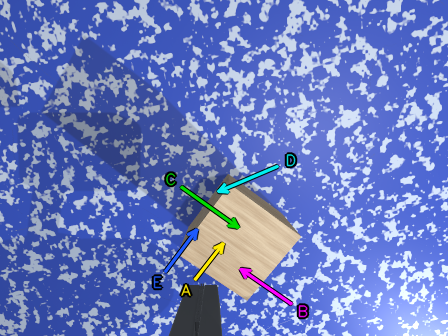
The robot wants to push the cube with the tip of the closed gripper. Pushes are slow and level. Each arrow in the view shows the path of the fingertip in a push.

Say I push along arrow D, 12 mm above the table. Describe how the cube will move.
It slides, and turns counterclockwise by about 35° (seen from above).
